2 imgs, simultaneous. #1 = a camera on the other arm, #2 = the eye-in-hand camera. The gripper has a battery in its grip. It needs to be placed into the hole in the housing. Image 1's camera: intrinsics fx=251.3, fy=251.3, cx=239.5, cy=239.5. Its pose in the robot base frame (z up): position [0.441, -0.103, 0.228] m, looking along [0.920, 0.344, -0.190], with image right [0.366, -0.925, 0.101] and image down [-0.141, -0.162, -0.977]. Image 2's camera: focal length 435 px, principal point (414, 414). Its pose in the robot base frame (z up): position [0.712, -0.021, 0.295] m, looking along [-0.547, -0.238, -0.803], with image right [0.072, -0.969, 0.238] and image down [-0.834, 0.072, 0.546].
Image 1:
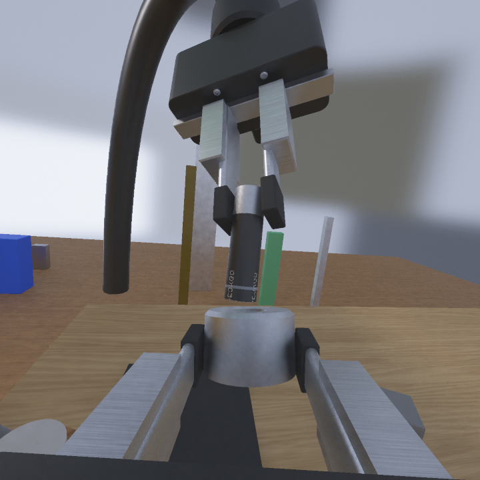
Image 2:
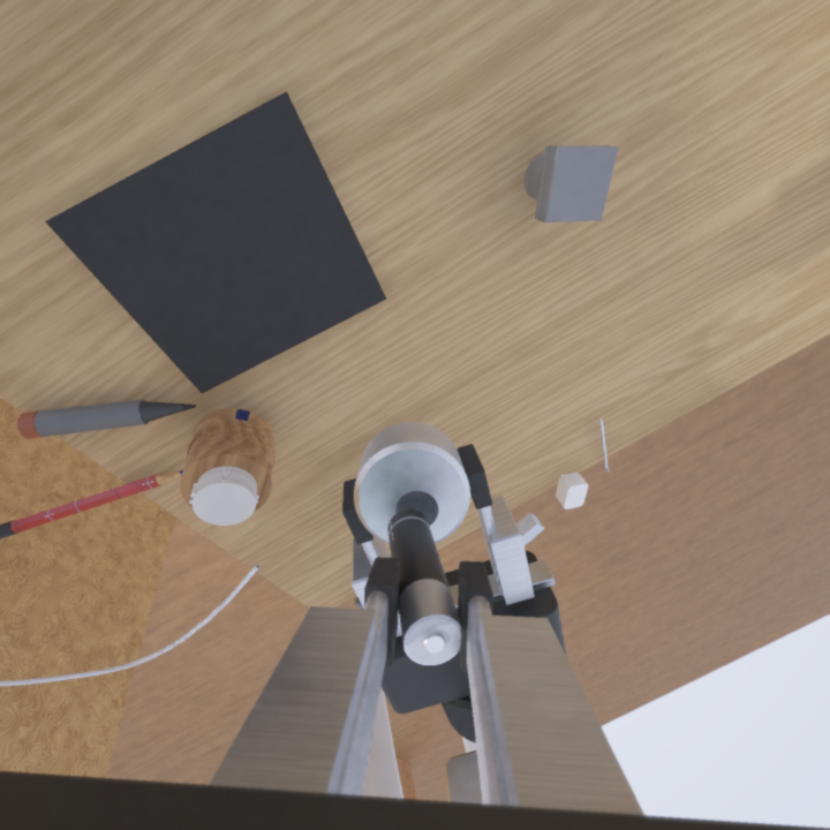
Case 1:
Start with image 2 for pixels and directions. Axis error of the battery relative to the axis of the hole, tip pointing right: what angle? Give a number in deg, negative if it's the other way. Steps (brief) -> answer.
Tip at (408, 527)
50 mm back along its center line: (426, 606)
If it were straight, that would be at (410, 606)
The difference has a component of 15.9 px right
At about 3.05 px/mm, that's 15.9 / 3.05 = 5.2 mm
Its tail end leans asin(5.2 / 50) = 6° that way, so its tip points left
Answer: -6

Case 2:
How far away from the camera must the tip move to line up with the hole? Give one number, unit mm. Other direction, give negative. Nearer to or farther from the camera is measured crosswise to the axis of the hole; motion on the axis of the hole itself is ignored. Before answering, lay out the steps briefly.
Image 2: tip at (408, 527), hole at (417, 510)
Image 1: tip at (240, 300), hole at (249, 310)
Let g be the gap along the axis, d the offset away from image 2's camera, and s the offset to the right in image 2
s ≈ -4.3 mm
In image 2 it looks 7.1 mm out along the axis: 0.47 g + 0.88 d + 0.02 s = 7.1
In image 1 it looks 5.3 mm out along the axis: 1.0 g - 0.09 d - 0.02 s = 5.3
Solving: g = 5.7 mm, d = 5.1 mm
Answer: -5.1

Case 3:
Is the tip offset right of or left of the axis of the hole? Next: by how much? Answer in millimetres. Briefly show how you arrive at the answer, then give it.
Tip at (408, 527), hole at (417, 510)
Gap along the axis ≈ 5.7 mm
Pushed straight in, it lands at (408, 521)
Its miss has a component of 9.6 px left
Scale that way ≈ 2.22 px/mm
Offset = 9.6 / 2.22 = 4.3 mm
Answer: Left, 4.3 mm
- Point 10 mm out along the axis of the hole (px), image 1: (249, 292)
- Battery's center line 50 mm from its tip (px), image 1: (248, 214)
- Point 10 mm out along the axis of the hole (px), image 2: (417, 521)
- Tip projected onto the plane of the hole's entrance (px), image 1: (240, 310)
